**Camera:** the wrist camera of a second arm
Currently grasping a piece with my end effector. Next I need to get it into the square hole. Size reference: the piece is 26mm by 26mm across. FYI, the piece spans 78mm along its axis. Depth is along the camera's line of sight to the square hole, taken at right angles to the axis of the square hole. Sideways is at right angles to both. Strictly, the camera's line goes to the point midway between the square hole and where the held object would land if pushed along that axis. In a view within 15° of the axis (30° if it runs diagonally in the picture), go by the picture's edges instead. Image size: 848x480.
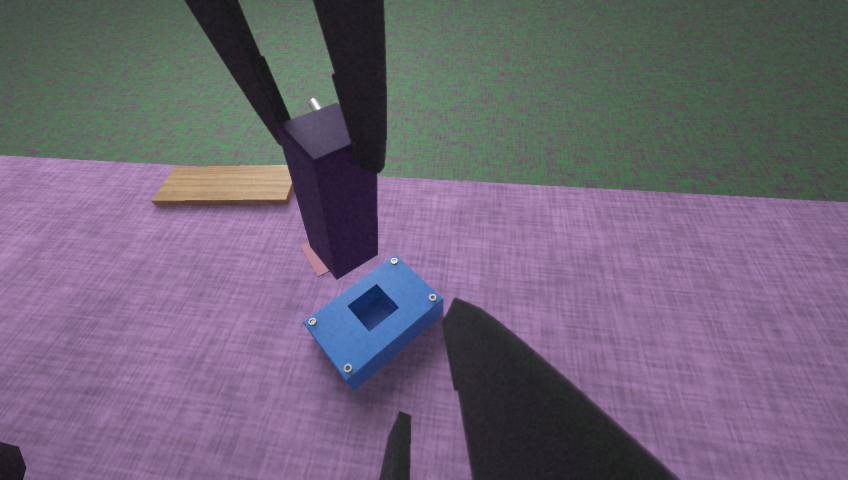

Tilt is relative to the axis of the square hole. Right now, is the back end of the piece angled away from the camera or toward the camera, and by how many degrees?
Toward the camera, 4 degrees

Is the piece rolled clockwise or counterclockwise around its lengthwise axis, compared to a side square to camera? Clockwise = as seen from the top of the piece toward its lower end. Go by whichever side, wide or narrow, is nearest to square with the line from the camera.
Counterclockwise

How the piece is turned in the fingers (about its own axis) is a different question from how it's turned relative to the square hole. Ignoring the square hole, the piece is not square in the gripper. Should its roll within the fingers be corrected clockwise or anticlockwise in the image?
Anticlockwise
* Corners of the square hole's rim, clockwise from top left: (347, 305), (376, 283), (399, 307), (369, 331)
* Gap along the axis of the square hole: 71.0 mm
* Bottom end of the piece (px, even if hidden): (344, 251)

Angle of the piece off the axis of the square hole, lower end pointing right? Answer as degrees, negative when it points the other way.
-7

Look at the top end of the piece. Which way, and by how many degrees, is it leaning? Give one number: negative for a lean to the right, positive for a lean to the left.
-7°
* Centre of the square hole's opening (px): (373, 306)

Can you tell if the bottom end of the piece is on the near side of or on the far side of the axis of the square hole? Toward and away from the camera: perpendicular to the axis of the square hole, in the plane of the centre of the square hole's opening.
Near side
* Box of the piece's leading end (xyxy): [313, 228, 375, 278]
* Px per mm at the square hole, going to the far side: 1.2
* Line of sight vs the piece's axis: 35°
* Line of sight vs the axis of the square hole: 29°
